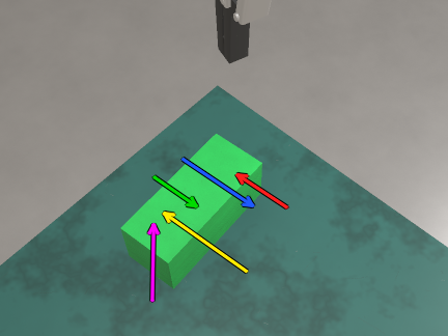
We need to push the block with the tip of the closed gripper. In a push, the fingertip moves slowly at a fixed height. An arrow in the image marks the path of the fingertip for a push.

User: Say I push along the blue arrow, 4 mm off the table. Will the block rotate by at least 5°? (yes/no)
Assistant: yes
